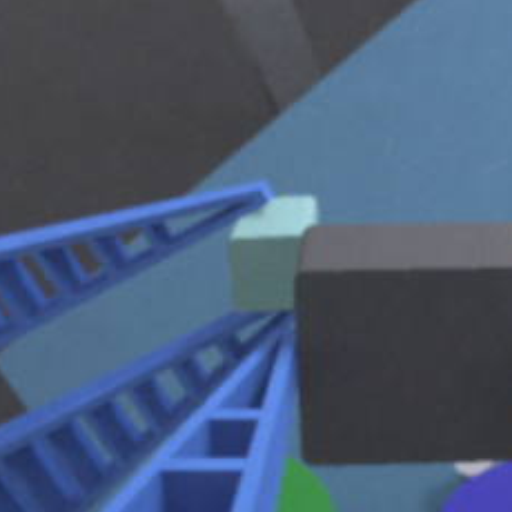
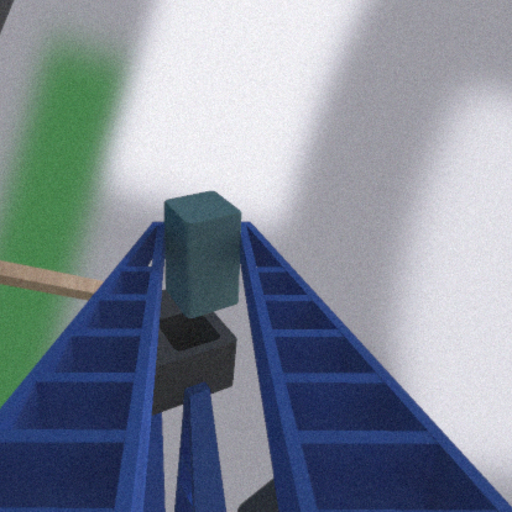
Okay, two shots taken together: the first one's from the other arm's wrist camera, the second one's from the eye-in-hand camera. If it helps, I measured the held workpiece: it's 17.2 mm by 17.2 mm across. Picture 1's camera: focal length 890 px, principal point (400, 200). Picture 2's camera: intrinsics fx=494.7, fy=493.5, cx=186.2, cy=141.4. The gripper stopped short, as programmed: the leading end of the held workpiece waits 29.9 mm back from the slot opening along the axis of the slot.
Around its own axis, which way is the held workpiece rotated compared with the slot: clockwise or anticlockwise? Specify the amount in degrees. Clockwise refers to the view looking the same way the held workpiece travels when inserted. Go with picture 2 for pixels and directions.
Clockwise, 2°
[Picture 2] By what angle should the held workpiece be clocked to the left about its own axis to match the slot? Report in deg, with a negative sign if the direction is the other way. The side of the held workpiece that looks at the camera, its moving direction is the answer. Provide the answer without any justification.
-2
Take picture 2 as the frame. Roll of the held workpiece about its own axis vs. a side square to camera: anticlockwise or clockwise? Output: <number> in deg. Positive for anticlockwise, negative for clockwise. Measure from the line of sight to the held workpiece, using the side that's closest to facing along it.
+27
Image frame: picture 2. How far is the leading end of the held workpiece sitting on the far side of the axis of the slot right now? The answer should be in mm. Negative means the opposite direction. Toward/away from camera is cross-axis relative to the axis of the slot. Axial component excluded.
-23
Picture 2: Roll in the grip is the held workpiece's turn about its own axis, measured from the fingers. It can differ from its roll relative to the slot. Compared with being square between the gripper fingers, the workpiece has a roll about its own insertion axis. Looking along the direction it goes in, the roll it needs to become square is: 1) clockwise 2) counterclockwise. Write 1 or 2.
1
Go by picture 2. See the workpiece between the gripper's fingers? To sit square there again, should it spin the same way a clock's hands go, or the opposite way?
It should spin the same way as a clock's hands, by 26°.
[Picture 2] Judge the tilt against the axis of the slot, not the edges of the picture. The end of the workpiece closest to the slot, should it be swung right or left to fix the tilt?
It should be swung left.
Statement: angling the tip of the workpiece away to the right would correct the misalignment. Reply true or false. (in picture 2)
false
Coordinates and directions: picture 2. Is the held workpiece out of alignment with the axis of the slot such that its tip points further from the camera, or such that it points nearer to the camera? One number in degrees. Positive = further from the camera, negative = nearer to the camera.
+2
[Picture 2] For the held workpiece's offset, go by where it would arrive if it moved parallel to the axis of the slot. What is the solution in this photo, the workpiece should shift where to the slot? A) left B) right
A
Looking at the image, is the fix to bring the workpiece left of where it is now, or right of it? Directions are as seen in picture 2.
The fix is to bring it left.
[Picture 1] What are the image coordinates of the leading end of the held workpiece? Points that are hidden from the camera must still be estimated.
(270, 274)
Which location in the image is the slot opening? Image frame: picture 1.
(375, 297)
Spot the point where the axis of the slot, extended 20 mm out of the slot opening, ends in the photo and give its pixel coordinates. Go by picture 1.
(374, 253)
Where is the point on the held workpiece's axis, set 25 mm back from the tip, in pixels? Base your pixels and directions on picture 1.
(280, 236)
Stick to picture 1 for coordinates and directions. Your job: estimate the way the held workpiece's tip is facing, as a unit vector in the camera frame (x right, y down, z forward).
[0.04, 0.27, -0.96]
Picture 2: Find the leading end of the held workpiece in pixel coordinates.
(201, 295)
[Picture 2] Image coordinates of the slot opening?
(188, 329)
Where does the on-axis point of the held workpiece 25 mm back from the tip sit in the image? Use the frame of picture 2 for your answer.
(201, 220)
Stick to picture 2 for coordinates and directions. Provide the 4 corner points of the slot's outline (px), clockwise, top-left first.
(154, 321), (198, 309), (222, 338), (176, 352)
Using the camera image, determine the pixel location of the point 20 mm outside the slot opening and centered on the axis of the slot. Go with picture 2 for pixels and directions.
(190, 280)
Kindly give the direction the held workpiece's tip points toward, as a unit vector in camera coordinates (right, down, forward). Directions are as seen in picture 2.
[0.00, 0.95, 0.31]
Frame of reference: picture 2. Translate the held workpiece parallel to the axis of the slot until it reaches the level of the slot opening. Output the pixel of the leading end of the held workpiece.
(195, 377)
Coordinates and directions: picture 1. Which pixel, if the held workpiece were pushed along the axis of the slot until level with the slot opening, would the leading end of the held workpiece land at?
(254, 342)
